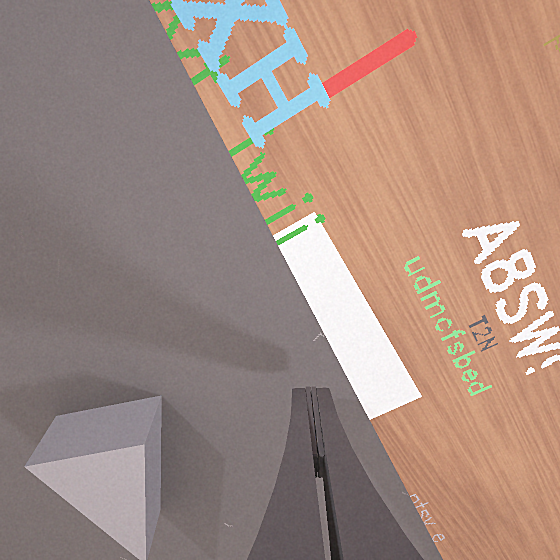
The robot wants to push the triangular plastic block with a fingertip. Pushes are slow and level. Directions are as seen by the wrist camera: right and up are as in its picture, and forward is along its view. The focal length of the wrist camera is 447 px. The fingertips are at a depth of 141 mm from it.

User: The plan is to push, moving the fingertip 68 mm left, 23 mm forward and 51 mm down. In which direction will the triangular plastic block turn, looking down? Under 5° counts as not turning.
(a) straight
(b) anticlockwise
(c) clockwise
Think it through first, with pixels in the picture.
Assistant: The push goes from (310, 396) to (120, 519).
In the picture, it goes mostly left.
The center of mass is at (117, 468).
The push's line passes below the center of mass.
Pushing left, below the center of mass, turns it clockwise.
Answer: c
